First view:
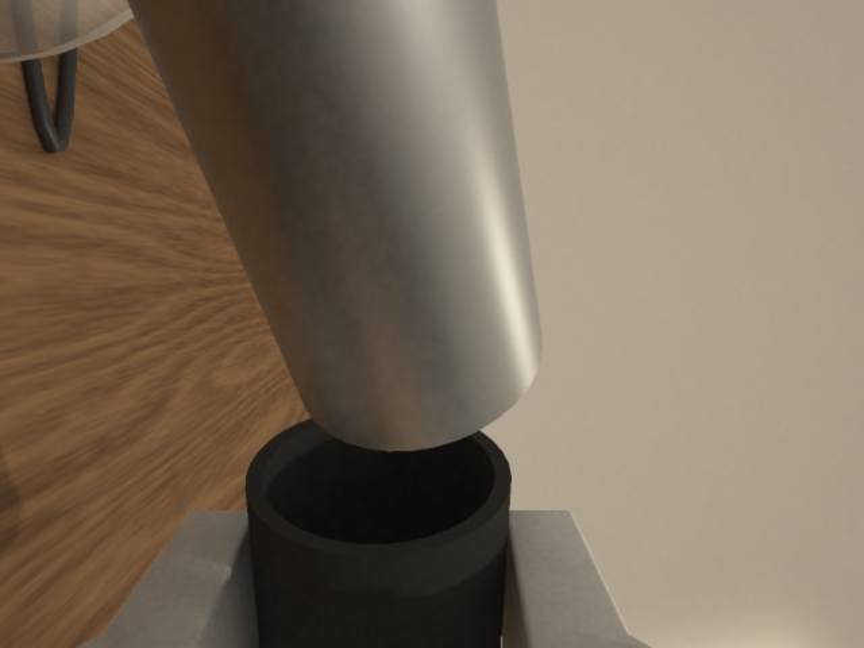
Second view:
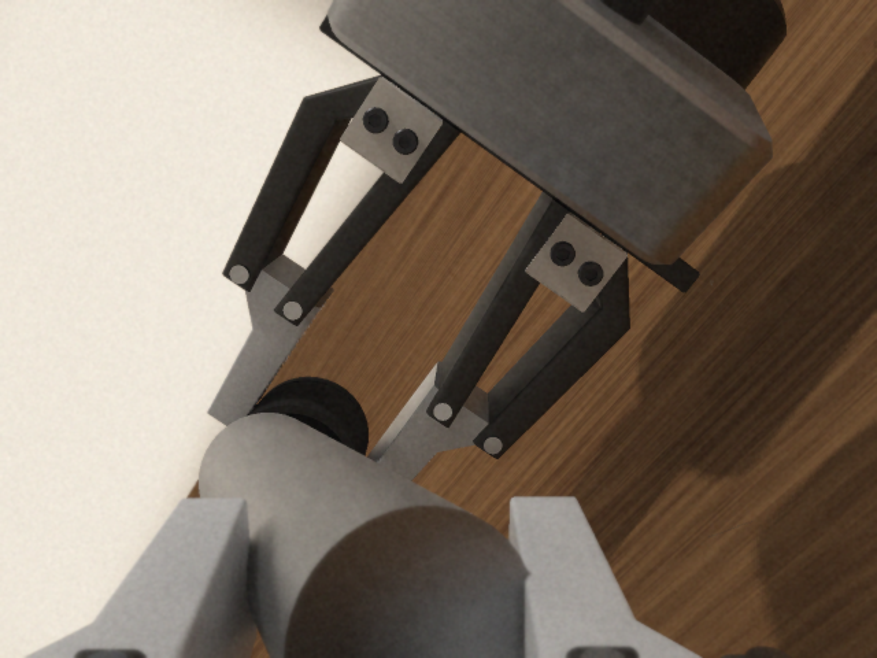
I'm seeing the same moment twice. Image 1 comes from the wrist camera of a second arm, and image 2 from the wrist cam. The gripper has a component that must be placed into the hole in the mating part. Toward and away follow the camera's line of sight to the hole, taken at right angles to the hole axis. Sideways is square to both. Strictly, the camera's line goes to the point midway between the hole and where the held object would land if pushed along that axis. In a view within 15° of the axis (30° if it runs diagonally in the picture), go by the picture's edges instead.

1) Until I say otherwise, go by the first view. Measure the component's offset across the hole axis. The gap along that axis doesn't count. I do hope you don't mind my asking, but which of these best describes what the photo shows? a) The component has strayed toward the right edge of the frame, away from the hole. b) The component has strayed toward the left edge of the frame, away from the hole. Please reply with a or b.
a
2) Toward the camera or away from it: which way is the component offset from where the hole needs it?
Toward
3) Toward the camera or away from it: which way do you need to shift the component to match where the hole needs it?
Away
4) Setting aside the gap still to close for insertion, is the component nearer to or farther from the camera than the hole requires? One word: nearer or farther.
nearer
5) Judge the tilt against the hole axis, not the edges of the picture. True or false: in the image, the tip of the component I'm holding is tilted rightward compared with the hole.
True
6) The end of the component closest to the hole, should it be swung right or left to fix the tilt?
It should be swung left.
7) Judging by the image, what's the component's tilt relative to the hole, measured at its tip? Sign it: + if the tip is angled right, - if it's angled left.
12°
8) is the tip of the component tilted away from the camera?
yes
